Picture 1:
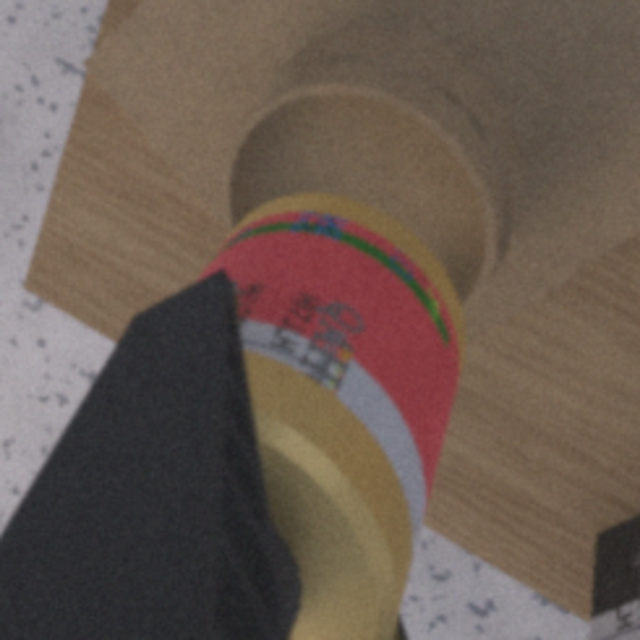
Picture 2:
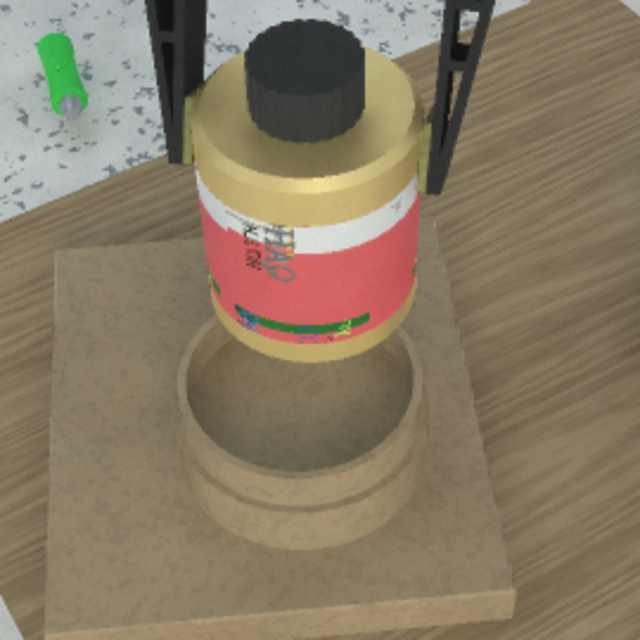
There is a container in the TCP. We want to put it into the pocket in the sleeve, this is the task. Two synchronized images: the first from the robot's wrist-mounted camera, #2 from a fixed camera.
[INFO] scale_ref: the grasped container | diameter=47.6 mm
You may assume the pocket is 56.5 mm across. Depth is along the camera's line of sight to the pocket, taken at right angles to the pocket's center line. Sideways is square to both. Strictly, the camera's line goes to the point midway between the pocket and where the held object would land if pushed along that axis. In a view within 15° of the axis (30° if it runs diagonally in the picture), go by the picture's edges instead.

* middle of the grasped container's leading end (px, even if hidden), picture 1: [338, 308]
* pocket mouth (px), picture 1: [351, 218]
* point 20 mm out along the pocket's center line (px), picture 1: [323, 272]
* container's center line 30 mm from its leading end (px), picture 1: [283, 424]
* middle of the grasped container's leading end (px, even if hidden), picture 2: [313, 288]
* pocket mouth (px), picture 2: [299, 377]
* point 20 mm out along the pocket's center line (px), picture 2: [296, 324]
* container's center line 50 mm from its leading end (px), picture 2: [307, 125]
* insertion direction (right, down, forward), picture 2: [0.04, 0.63, 0.77]
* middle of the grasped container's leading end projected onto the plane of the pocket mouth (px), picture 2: [315, 364]
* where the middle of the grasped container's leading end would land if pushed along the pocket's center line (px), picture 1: [377, 226]
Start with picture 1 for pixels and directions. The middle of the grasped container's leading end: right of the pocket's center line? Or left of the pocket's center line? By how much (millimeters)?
right, 5.3 mm
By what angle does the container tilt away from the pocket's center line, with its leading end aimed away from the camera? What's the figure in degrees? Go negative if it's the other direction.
0
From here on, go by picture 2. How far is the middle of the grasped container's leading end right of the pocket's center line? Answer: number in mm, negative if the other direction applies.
4.2
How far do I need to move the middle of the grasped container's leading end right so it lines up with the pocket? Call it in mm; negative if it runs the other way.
-4.2
